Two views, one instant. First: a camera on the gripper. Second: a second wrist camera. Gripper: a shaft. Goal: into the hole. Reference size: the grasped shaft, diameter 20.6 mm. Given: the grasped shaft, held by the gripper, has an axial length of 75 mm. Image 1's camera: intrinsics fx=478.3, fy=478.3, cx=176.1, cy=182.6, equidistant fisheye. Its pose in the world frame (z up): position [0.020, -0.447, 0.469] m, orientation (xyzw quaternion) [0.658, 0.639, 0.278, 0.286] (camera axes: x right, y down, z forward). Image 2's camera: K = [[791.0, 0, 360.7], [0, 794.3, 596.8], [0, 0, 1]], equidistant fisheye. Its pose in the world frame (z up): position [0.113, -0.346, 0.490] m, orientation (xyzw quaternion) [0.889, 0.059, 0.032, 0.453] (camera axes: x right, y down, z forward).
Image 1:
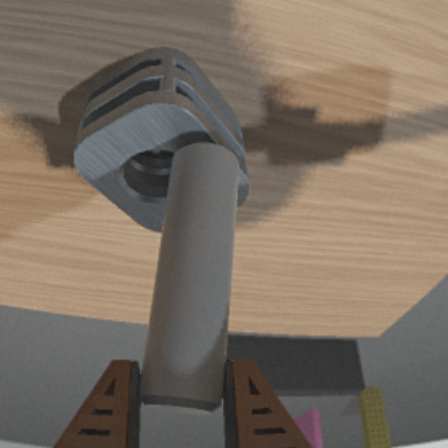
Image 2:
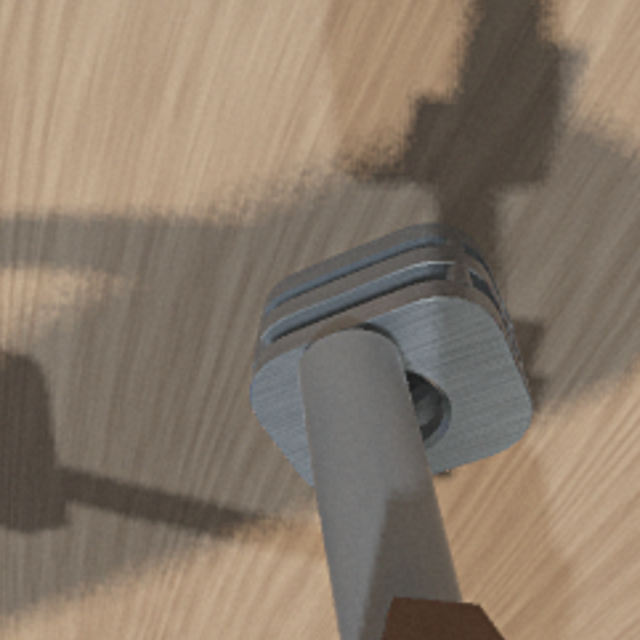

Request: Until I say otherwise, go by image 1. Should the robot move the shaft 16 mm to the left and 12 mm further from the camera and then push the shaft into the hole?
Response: No. Swing the shaft's back end 7 deg to the right and 10 deg nearer to the camera, pivoting on its leading end. Then make that move, and slide it straight in.
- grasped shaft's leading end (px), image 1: (206, 158)
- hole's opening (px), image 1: (157, 178)
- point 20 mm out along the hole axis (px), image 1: (155, 225)
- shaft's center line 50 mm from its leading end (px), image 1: (189, 314)
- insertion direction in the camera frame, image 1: [0.00, -0.73, 0.68]
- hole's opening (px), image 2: (391, 415)
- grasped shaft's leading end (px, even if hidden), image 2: (347, 360)
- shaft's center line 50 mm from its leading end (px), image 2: (393, 579)
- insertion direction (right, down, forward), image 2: [0.00, -0.81, 0.59]
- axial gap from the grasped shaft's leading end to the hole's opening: 3 mm
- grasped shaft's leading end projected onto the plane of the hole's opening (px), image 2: (347, 351)
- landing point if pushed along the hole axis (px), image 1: (205, 151)
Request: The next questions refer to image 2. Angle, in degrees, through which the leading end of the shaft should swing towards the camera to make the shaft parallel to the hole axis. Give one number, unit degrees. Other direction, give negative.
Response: -9
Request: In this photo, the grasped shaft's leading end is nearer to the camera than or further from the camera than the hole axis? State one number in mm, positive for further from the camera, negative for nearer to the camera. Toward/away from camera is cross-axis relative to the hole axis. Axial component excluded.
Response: -18
